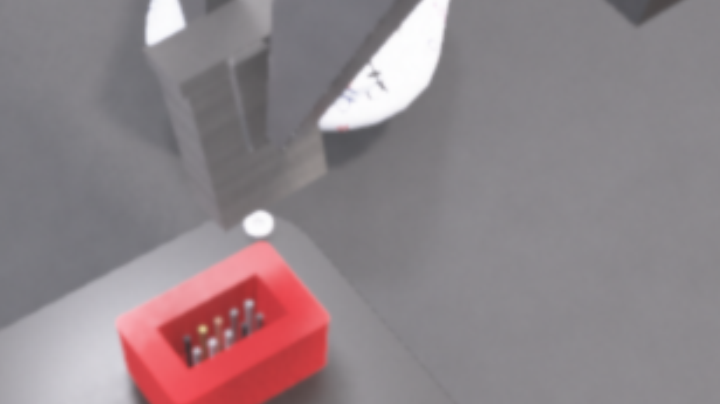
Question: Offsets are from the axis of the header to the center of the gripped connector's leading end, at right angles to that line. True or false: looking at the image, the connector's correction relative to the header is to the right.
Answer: False
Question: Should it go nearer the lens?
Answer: Yes
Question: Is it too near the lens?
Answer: No
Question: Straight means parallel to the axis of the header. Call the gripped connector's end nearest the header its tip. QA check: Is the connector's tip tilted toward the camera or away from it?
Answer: The tip is tilted 5° toward the camera.
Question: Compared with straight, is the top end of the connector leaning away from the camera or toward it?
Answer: Away
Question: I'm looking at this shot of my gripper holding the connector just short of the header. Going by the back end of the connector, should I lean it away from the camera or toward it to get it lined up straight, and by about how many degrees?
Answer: Toward the camera, 5°
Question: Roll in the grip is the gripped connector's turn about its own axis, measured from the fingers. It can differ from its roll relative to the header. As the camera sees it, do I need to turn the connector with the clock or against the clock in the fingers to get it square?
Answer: against
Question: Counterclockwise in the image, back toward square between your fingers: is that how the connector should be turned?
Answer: Yes
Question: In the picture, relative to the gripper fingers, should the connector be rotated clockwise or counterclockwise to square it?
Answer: It should be rotated counterclockwise.
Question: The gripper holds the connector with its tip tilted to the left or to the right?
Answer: The tip is tilted to the right.
